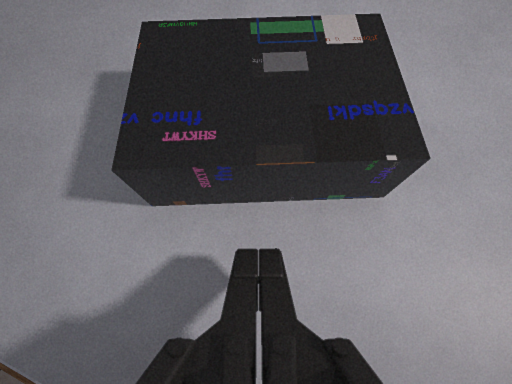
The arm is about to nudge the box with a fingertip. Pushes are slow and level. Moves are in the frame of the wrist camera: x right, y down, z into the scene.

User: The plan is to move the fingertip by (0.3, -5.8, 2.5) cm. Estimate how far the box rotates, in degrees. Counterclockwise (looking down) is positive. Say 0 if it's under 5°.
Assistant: 0
